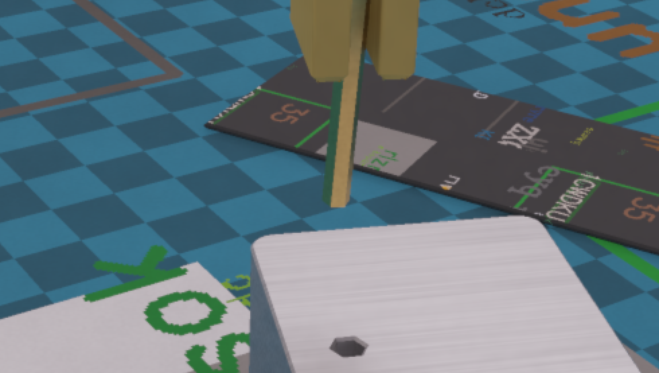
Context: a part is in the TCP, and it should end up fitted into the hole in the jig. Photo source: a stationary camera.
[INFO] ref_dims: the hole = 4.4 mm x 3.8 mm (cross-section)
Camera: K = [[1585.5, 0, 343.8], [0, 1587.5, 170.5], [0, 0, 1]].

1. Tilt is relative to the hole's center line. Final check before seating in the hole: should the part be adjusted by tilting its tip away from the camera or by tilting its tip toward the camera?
It should be adjusted by tilting its tip 5° toward the camera.
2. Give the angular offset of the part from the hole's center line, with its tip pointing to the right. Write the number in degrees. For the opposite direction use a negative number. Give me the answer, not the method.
-3
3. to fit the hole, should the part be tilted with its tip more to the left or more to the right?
right
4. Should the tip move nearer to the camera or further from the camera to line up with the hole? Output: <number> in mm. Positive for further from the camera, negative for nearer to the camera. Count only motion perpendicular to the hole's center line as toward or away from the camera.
-10.3
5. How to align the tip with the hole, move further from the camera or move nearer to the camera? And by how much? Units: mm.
nearer, 10.3 mm
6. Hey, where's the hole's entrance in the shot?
[349, 346]
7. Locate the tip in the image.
[335, 201]
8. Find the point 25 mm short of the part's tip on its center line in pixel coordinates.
[353, 29]
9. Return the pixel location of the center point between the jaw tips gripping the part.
[349, 52]
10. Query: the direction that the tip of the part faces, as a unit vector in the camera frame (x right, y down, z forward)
[-0.09, 0.84, 0.54]
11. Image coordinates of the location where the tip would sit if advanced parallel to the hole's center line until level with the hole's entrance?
[331, 302]
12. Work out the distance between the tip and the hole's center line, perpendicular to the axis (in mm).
10.6 mm
